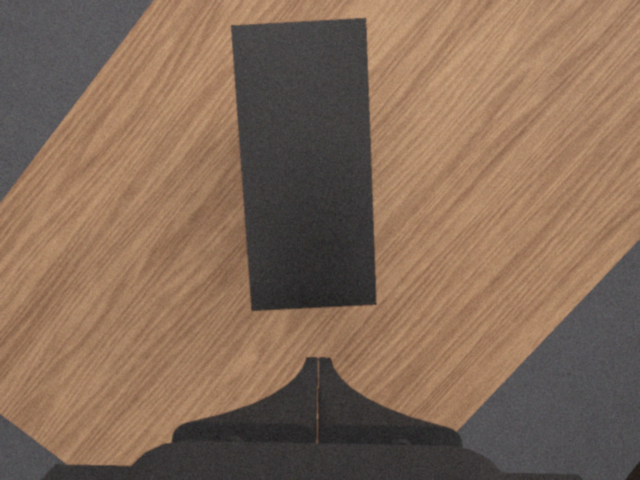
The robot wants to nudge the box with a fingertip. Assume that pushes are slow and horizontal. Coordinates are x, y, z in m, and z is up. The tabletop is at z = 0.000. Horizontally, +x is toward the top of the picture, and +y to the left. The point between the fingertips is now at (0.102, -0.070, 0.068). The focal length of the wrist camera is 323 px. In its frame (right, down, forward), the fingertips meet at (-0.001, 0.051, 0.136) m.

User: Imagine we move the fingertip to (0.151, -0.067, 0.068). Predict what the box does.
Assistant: It slides along with almost no turn.

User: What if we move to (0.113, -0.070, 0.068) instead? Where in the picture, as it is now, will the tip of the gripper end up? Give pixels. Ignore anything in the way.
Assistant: (318, 336)

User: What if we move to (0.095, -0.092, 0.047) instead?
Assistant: (362, 354)

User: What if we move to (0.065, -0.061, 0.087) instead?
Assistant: (294, 478)

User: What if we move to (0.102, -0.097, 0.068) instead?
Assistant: (381, 361)

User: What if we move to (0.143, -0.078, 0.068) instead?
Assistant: (338, 264)

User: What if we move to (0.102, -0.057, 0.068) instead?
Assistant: (288, 361)

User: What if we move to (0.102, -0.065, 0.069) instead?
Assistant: (306, 362)

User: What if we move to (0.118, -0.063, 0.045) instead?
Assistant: (305, 308)
